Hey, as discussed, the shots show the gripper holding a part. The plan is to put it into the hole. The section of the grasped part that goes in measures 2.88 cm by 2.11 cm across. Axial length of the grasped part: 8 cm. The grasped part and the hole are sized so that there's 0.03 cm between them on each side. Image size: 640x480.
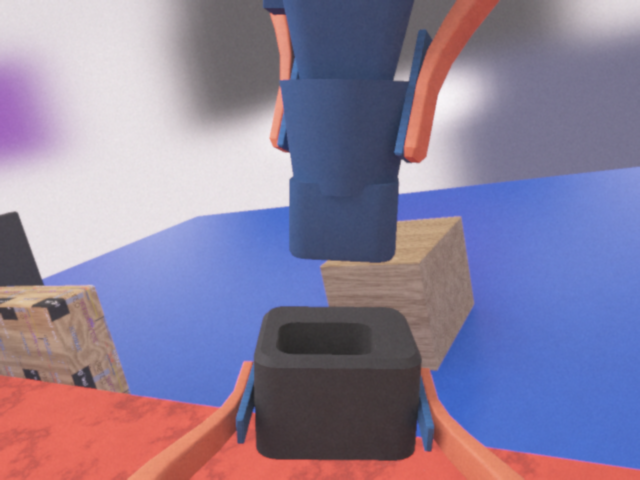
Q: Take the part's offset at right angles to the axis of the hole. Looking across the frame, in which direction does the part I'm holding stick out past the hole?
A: To the right.

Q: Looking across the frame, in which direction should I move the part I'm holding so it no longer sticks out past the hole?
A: To the left.

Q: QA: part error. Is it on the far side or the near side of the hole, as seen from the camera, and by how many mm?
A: Near side, 4.2 mm
